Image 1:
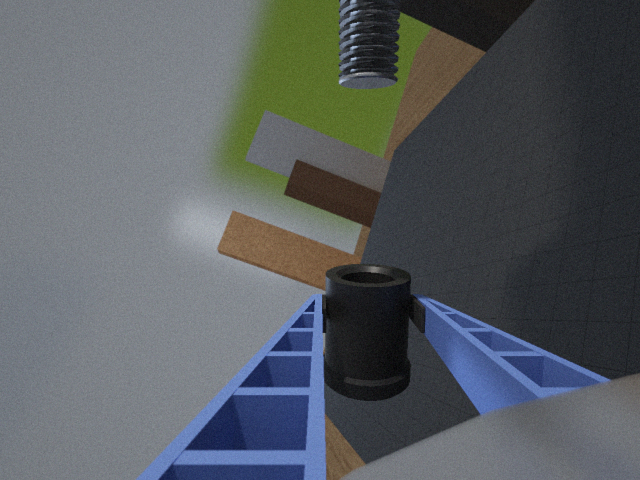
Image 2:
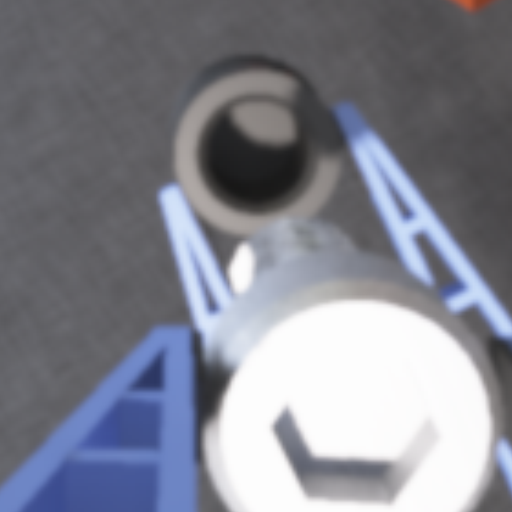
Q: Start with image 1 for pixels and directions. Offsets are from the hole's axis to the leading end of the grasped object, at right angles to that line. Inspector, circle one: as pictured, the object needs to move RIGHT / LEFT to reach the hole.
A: Right

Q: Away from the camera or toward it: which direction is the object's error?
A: Toward the camera.
